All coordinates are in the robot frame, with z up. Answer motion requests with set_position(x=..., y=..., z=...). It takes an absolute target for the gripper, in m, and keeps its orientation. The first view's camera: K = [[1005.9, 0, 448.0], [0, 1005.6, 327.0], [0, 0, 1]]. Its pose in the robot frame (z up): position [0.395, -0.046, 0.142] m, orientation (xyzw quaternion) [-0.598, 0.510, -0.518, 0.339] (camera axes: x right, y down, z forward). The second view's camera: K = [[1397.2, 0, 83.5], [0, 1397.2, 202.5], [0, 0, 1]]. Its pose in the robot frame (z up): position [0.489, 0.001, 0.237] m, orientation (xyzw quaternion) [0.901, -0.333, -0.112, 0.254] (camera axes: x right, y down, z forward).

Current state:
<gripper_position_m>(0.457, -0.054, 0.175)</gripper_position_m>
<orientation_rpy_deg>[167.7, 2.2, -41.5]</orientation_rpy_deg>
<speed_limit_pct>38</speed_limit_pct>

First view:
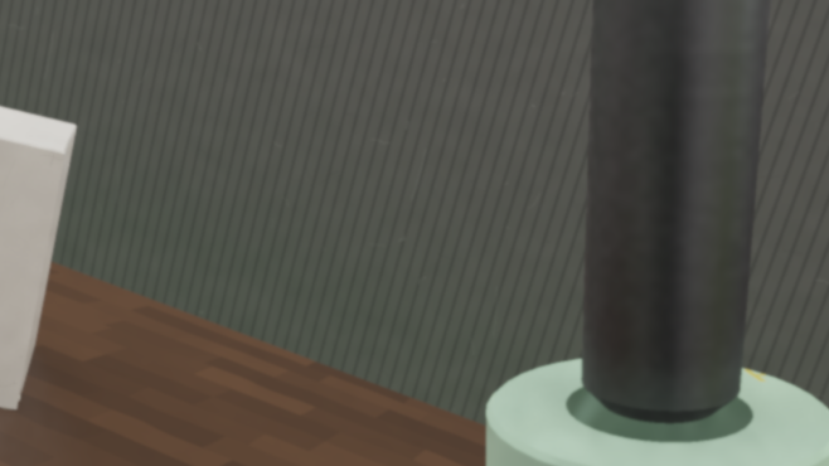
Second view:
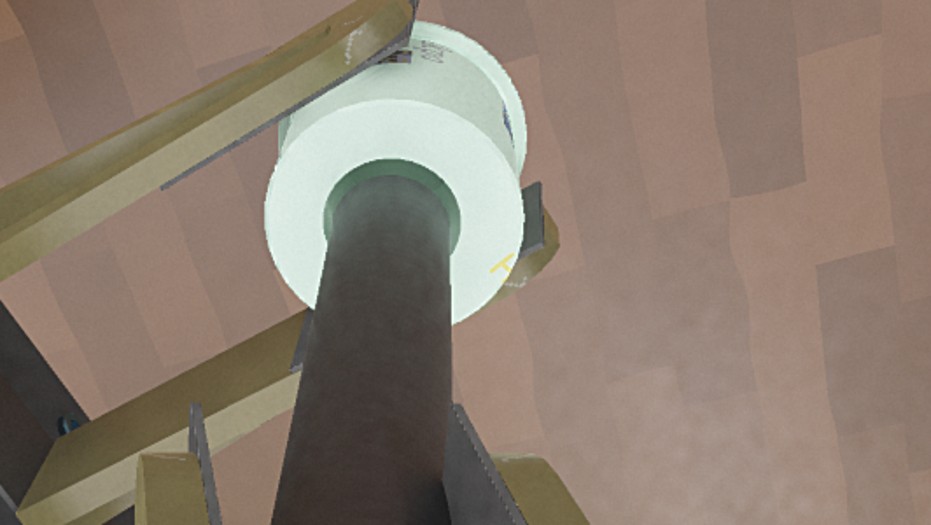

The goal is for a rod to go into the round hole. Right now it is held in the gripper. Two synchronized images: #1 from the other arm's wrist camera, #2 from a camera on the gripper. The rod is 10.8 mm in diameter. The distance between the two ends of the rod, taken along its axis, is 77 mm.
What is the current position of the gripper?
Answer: (0.457, -0.054, 0.175)

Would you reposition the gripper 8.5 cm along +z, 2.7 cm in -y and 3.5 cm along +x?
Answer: set_position(x=0.492, y=-0.081, z=0.260)
